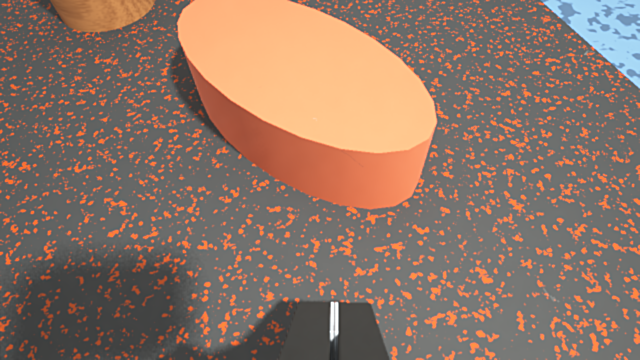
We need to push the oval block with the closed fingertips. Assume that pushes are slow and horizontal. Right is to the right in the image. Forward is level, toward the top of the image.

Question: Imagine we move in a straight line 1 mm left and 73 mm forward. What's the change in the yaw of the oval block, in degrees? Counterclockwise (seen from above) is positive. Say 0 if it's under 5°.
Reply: 15

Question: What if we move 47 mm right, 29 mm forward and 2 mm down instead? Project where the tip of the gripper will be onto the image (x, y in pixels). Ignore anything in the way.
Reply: (481, 235)

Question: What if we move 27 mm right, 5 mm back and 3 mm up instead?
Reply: (438, 346)

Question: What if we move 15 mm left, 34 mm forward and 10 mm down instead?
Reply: (287, 235)
